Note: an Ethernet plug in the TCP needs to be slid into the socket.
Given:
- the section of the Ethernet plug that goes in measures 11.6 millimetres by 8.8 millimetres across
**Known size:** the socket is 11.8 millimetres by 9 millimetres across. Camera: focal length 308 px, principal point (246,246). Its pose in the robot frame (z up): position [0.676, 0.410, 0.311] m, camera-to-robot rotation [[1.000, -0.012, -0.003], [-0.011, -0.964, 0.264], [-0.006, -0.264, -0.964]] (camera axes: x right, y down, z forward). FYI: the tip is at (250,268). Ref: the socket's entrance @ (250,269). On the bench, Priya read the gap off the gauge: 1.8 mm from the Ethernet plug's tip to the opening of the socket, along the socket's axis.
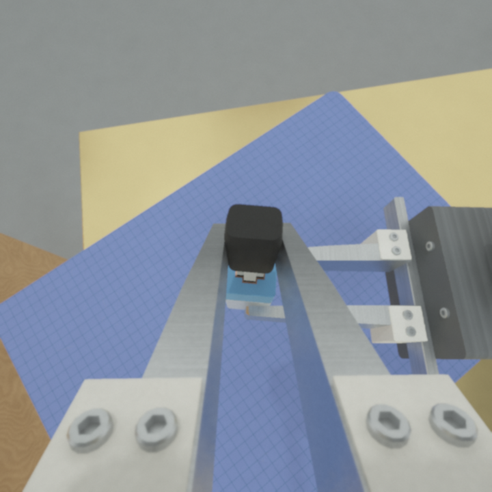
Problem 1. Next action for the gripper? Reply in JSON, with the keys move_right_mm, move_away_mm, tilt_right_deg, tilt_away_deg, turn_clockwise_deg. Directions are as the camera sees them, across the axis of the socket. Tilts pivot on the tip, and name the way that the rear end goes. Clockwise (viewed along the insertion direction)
{"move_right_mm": 0.0, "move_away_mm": 0.0, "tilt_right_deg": 0, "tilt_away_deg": 0, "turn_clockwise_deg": 0}

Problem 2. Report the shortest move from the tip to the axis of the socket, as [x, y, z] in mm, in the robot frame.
[0.0, 0.0, 0.0]

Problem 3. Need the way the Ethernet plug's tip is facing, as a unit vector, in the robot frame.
[-0.01, -0.08, -1.00]

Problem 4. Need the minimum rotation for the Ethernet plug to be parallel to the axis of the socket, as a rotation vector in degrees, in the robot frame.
[0, 0, 0]

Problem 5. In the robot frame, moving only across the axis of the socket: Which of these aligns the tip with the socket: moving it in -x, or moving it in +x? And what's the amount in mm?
0.0 mm
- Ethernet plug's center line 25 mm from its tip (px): (252,250)
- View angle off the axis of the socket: 16 degrees
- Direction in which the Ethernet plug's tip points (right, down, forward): [-0.01, 0.34, 0.94]
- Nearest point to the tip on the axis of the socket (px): (250,268)
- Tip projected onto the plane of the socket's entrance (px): (250,269)
